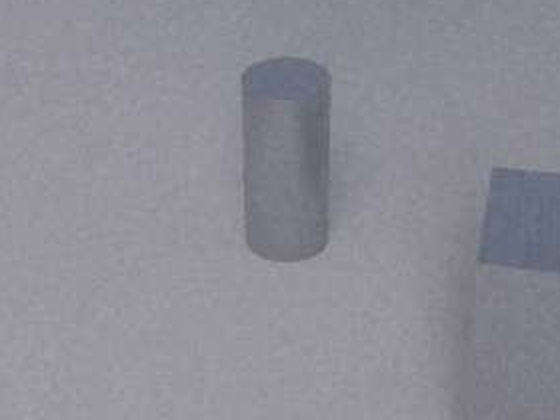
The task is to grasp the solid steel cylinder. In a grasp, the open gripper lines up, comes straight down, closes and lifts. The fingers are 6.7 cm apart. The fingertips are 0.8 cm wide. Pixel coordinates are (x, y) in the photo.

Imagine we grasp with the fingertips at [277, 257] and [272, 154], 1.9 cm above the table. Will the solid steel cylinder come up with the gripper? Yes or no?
Yes
